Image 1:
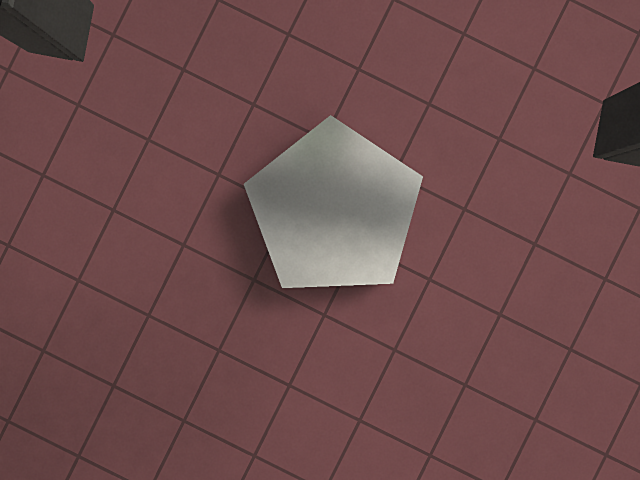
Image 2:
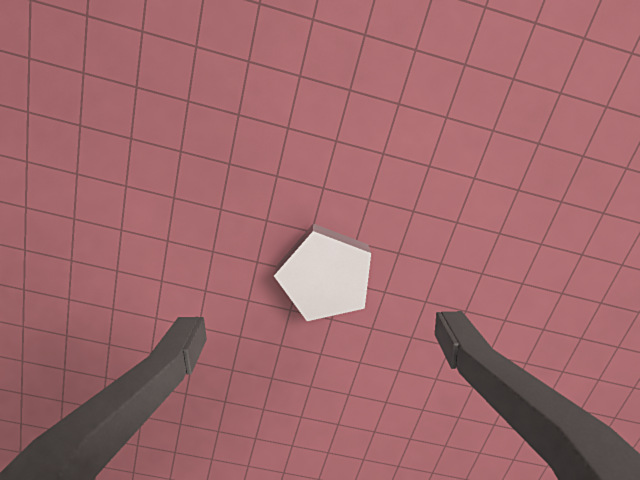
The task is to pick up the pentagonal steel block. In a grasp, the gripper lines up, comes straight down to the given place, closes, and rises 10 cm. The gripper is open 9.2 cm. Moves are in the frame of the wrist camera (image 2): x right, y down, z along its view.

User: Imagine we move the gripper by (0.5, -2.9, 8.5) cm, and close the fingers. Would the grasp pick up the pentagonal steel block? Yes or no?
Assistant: Yes

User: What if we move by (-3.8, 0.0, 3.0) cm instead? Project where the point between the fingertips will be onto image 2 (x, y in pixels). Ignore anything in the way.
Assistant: (239, 312)

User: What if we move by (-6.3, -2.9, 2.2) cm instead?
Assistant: (182, 252)

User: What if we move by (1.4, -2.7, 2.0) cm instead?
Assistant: (352, 256)

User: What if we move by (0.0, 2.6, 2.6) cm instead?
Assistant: (320, 370)
